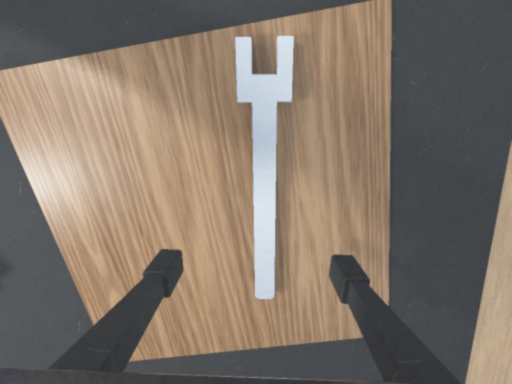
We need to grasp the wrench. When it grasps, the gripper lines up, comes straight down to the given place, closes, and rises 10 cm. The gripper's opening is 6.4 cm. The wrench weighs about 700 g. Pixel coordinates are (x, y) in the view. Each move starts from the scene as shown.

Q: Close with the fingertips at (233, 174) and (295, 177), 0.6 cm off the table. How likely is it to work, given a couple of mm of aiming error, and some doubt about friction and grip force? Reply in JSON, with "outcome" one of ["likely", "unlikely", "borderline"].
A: {"outcome": "likely"}

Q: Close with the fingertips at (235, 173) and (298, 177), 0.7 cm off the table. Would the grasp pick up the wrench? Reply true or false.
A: true

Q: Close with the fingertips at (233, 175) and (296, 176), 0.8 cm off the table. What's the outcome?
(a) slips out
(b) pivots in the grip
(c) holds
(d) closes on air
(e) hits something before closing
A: c

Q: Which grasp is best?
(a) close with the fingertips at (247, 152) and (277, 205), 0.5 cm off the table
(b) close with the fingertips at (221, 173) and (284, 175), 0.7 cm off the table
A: (b)

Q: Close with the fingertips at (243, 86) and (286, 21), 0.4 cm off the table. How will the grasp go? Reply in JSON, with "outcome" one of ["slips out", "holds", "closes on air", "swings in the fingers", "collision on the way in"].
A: {"outcome": "collision on the way in"}

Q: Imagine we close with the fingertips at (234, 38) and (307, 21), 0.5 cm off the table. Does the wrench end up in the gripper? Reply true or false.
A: false

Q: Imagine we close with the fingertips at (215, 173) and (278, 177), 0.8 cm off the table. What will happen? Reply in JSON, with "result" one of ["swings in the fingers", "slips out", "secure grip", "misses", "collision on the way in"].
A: {"result": "secure grip"}

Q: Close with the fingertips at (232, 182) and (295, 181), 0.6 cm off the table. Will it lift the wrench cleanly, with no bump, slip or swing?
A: Yes.
